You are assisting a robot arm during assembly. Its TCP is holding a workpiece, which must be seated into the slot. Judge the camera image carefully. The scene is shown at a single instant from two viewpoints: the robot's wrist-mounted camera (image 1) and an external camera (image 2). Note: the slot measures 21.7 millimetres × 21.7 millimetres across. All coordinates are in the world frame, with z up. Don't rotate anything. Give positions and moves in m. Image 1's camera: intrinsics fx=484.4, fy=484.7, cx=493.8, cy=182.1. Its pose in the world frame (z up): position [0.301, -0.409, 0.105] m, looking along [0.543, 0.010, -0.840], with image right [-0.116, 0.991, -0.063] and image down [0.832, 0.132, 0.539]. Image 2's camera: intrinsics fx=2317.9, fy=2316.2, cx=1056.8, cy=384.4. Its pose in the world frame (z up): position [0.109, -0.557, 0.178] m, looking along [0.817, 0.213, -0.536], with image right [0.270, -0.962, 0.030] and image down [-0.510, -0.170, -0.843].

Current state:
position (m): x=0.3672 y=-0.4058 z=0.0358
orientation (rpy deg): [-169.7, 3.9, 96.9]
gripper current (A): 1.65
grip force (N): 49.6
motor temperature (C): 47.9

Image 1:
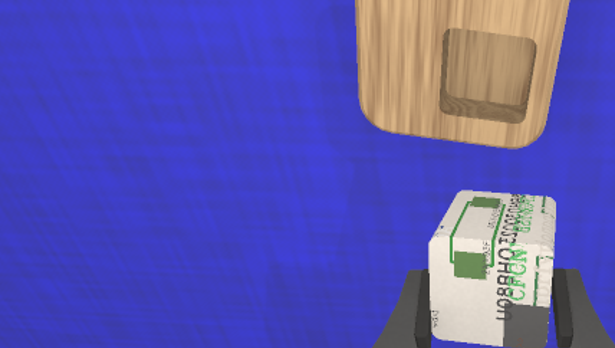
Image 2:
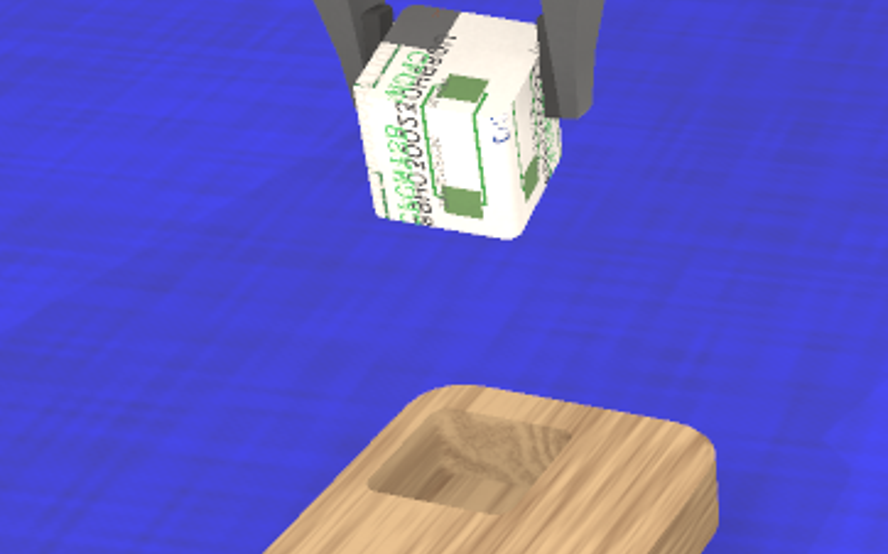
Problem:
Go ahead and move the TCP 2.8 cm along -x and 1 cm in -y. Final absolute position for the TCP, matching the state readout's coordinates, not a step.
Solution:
x=0.3392 y=-0.4158 z=0.0358
